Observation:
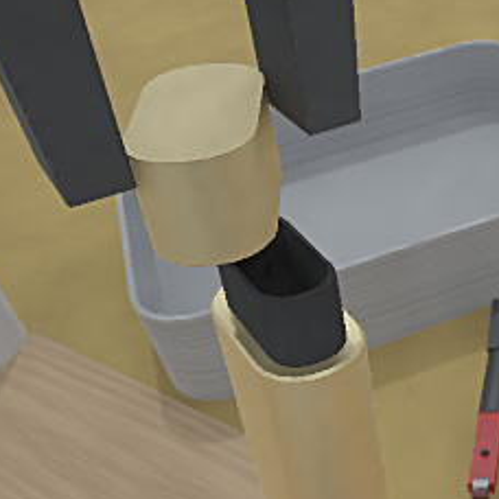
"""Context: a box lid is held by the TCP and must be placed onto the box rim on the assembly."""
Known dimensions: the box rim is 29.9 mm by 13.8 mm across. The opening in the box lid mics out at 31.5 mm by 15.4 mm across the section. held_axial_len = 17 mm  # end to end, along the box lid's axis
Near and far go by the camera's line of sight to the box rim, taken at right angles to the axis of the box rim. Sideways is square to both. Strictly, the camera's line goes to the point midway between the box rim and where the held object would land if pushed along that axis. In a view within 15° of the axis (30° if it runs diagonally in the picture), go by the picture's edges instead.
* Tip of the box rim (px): (271, 255)
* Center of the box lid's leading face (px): (222, 207)
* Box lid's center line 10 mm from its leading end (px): (208, 150)
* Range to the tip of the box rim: 15.9 cm
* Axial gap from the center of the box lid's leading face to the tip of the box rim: 11.1 mm
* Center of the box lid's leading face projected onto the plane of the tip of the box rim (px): (236, 264)

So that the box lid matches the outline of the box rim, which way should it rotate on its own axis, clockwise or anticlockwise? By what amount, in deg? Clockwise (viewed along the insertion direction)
Anticlockwise, 27°

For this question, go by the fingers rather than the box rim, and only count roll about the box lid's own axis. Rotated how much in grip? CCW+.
-27°

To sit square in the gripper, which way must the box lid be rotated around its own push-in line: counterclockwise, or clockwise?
It must be rotated counterclockwise, by 27 degrees.

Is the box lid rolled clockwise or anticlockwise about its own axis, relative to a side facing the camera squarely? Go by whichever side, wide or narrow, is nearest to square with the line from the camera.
Clockwise
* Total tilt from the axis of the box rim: 0°
